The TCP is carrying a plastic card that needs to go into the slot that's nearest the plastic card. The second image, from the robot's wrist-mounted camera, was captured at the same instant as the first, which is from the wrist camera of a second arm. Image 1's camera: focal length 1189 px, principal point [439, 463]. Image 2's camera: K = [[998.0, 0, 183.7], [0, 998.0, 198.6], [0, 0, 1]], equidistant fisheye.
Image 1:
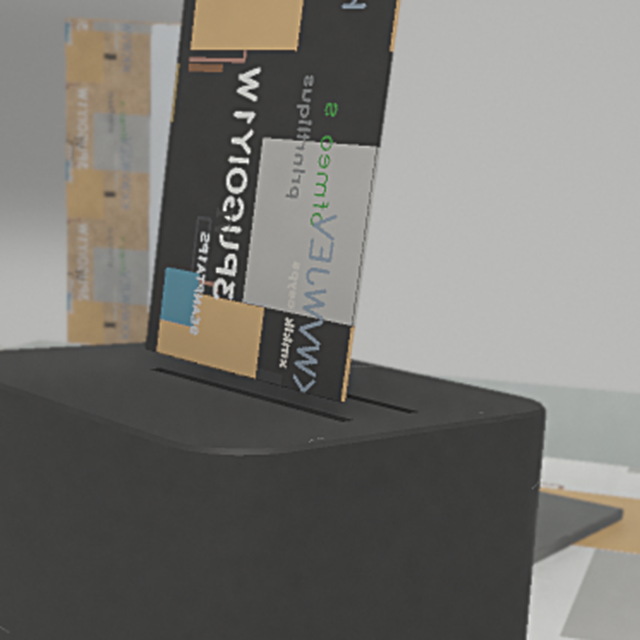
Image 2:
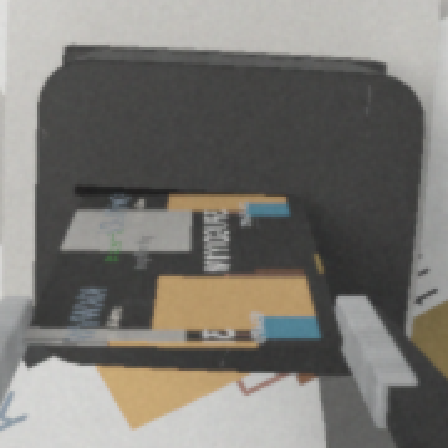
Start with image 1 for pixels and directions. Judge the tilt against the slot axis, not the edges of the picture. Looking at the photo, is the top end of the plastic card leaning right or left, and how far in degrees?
Right, 5°
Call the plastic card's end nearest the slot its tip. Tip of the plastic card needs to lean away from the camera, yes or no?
Yes
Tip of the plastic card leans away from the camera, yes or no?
No
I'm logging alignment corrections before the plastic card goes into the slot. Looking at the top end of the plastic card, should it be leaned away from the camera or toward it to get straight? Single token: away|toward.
toward
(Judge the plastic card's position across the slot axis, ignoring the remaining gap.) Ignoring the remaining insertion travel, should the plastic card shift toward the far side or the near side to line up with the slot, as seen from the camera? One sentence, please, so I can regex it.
It should shift toward the near side.
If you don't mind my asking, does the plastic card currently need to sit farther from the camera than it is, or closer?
closer
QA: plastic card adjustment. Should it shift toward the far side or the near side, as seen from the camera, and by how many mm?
Near side, 1.2 mm
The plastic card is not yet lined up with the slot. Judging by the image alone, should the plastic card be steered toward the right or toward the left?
Toward the right
